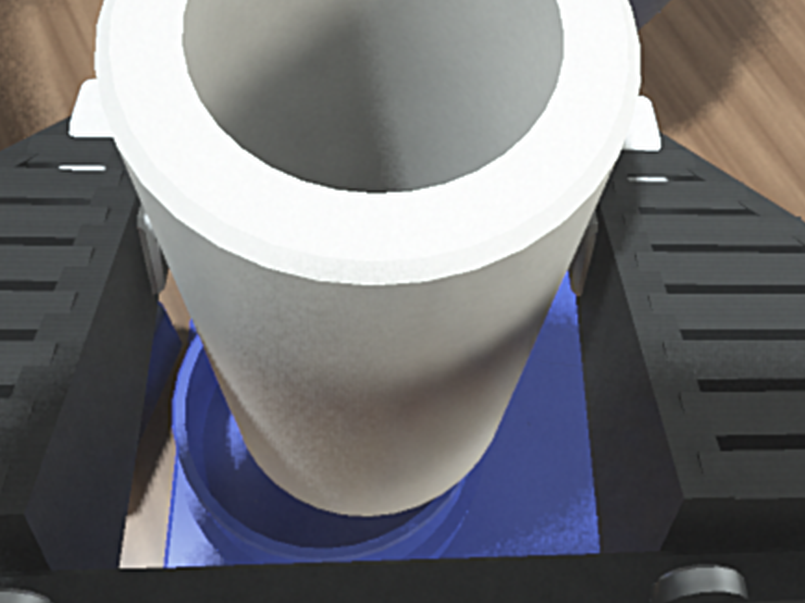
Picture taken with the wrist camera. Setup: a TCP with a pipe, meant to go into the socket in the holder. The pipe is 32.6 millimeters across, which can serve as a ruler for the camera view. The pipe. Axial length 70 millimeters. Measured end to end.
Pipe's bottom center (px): [371, 374]
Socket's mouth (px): [332, 398]
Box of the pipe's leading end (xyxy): [231, 250, 506, 514]
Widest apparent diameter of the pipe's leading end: 276 px
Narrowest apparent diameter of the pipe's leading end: 263 px
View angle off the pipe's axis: 17°
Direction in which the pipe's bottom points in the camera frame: [-0.13, 0.47, 0.87]
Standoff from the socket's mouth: 9.5 mm
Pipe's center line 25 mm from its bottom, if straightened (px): [373, 298]
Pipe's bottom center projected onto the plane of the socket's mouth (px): [371, 396]
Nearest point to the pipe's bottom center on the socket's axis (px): [330, 376]
